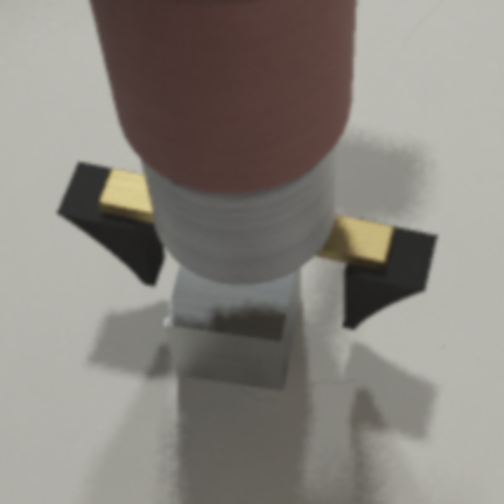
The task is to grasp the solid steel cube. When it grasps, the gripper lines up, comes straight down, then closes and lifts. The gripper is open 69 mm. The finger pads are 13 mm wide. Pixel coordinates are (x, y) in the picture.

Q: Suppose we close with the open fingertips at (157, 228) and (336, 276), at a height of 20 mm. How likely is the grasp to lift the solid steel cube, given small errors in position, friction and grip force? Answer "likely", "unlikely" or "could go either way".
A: could go either way
